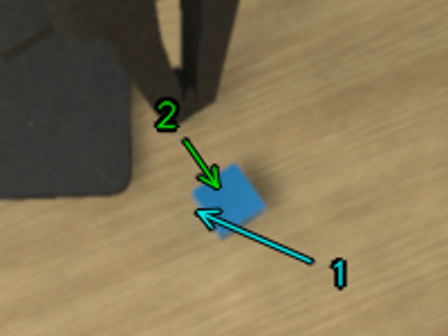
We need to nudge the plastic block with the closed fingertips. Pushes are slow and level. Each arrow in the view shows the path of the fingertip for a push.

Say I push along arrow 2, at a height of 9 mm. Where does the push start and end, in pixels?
From (185, 140) to (217, 186)

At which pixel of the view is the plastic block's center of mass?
(228, 202)

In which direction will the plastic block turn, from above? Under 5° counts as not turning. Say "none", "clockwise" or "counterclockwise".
none
